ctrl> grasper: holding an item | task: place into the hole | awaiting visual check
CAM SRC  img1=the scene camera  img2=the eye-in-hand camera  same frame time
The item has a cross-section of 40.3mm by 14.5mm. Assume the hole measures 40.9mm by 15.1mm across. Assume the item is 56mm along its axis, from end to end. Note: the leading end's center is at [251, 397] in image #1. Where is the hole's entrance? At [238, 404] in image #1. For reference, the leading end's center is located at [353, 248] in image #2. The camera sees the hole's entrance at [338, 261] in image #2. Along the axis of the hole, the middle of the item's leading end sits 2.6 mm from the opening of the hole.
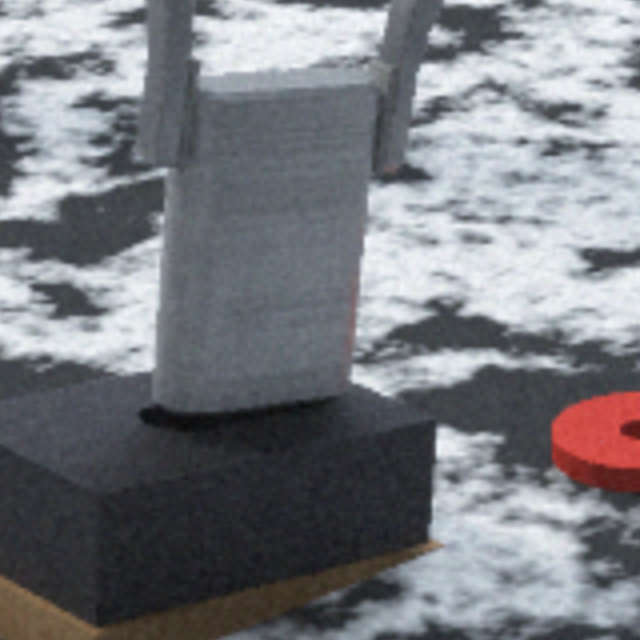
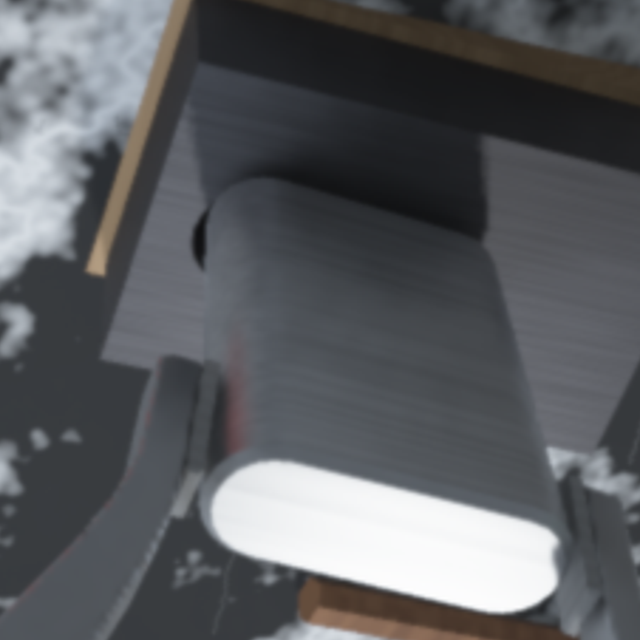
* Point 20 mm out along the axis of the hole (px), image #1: [242, 295]

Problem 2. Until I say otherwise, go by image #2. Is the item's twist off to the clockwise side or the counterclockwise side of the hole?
clockwise

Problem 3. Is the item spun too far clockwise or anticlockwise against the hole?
clockwise
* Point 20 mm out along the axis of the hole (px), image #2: [354, 350]
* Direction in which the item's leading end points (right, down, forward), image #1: [-0.11, 0.88, 0.46]

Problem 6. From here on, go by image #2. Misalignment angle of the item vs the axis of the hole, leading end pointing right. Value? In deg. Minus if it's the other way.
2.0

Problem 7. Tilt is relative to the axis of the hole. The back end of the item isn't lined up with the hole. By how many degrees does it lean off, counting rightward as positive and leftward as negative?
-2.0°

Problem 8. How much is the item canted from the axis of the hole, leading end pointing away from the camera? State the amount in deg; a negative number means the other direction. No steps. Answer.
1.8

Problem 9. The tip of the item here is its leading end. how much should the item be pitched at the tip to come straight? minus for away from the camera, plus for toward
+1.8°

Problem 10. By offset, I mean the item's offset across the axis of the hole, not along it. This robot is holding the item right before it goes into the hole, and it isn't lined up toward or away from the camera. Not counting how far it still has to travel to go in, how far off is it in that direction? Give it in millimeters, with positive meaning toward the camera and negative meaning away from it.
+3.4 mm

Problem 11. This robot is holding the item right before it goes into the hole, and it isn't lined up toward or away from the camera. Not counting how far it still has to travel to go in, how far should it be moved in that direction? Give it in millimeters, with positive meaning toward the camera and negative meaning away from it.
-3.4 mm
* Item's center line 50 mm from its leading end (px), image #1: [275, 115]
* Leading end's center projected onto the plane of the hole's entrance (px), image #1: [250, 411]

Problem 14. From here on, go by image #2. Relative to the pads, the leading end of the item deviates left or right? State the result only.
Left

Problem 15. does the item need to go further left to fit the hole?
yes

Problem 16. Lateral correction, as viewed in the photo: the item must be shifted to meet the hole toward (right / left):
Left
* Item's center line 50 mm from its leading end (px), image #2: [387, 498]
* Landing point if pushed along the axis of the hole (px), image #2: [351, 237]

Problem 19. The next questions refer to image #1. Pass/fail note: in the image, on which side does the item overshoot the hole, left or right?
Right

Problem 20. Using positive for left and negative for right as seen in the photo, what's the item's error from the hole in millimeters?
-2.3 mm

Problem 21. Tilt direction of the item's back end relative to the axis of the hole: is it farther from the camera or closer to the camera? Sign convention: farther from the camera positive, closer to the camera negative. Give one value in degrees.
1.1
